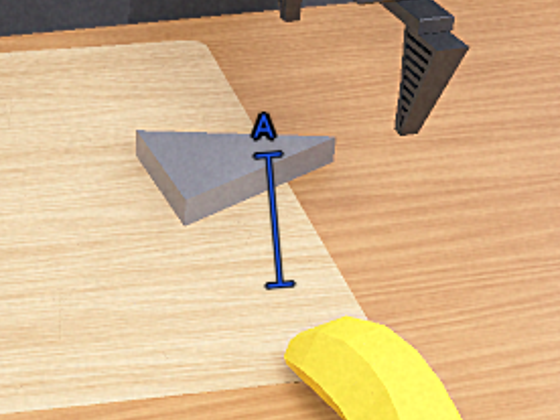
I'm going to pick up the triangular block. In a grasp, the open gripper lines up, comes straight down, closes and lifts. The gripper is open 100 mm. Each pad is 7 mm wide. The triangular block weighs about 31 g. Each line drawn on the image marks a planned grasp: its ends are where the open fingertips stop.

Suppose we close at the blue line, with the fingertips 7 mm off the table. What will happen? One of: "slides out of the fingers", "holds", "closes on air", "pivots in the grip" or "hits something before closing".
hits something before closing
